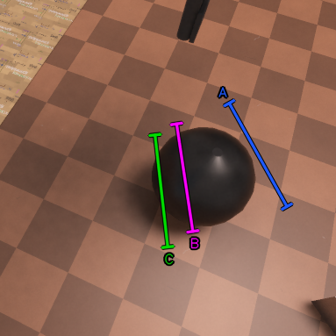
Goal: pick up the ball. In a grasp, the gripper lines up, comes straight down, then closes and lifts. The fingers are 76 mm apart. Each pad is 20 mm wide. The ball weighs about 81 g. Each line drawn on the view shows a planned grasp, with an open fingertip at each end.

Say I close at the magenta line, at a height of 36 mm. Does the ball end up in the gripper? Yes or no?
Yes
